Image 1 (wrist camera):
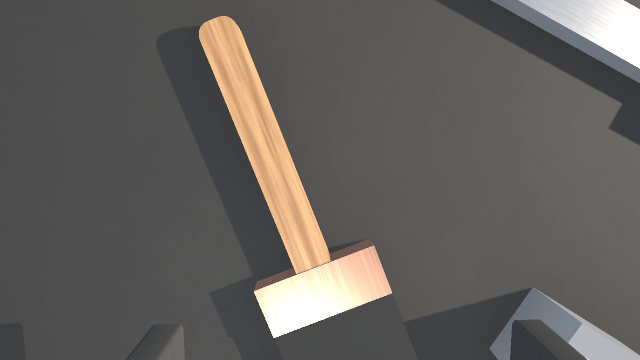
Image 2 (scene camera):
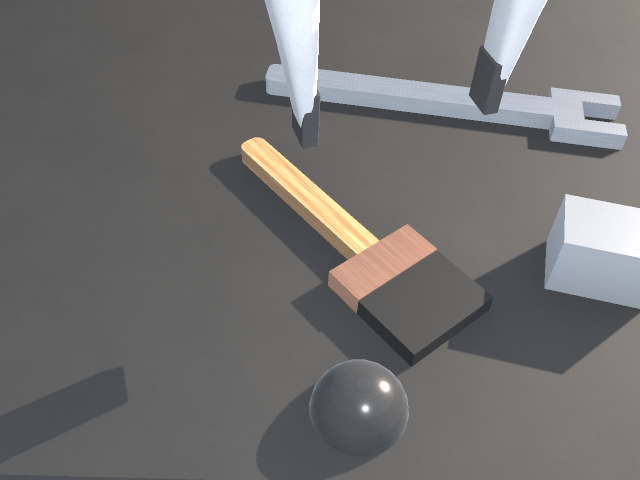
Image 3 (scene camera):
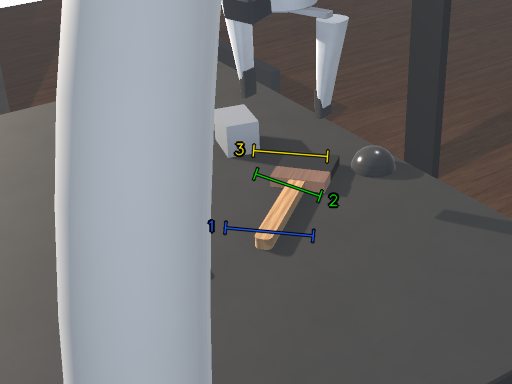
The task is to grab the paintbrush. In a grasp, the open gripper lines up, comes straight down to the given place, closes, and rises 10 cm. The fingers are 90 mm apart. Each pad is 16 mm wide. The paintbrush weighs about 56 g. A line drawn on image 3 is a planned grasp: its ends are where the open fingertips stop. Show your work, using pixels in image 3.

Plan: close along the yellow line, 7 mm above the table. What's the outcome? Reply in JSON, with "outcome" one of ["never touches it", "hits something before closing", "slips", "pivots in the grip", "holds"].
Open fingertips: (253, 150) and (327, 156)
Way in: a finger hits the steel block at (253, 122).
Answer: {"outcome": "hits something before closing"}
